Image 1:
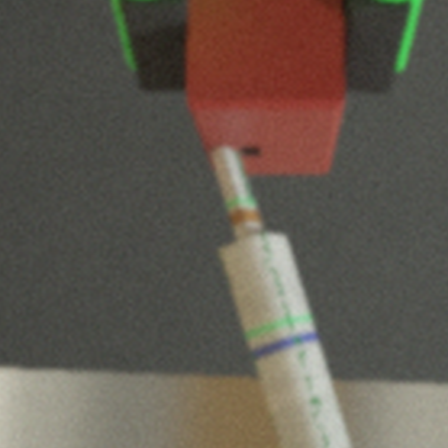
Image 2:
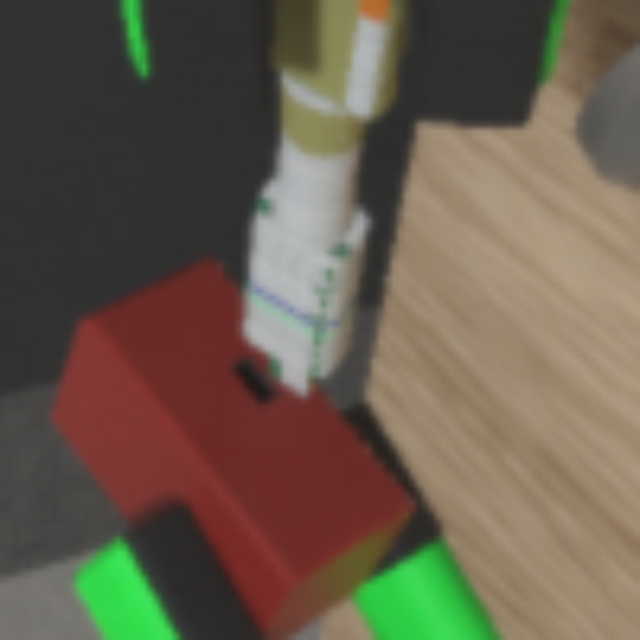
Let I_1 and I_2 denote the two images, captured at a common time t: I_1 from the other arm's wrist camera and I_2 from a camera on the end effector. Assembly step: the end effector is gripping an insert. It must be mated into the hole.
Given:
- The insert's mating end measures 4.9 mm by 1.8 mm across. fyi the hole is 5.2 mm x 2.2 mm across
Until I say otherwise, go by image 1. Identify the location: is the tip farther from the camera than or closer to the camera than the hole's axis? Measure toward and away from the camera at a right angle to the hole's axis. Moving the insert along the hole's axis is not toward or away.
closer
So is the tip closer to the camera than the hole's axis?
yes
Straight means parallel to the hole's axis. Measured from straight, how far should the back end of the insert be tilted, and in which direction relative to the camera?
3°, away from the camera
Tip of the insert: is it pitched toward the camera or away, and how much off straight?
Away, 3°
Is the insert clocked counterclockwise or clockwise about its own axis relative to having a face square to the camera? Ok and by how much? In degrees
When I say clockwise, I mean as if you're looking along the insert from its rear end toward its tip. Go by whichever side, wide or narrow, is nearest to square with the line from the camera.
Unclear from this view: somewhere between 13° clockwise and 28° counterclockwise. I'd look again from closer, or from another side.
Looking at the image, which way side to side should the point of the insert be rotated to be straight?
Right
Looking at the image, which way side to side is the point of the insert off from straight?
Left
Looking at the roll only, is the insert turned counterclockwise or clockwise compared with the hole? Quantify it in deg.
Can't tell exactly from this view: somewhere between 3° counterclockwise and 38° counterclockwise. A closer look or another angle would help.
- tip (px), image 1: (224, 152)
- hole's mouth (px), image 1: (250, 151)
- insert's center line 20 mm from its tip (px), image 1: (269, 296)
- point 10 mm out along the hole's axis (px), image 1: (250, 225)
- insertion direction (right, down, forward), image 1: [-0.02, -0.97, 0.24]
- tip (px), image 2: (291, 378)
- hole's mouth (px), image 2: (254, 380)
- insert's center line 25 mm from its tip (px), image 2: (302, 286)
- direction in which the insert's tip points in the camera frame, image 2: [-0.13, 0.45, 0.89]
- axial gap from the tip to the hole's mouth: 1 mm
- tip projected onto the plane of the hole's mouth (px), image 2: (289, 381)
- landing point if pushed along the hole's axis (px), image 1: (224, 148)
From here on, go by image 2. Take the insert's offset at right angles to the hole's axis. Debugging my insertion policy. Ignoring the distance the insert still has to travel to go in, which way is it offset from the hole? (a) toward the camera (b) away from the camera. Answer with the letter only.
b
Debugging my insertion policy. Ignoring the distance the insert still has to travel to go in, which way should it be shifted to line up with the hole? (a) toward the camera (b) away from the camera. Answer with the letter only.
a
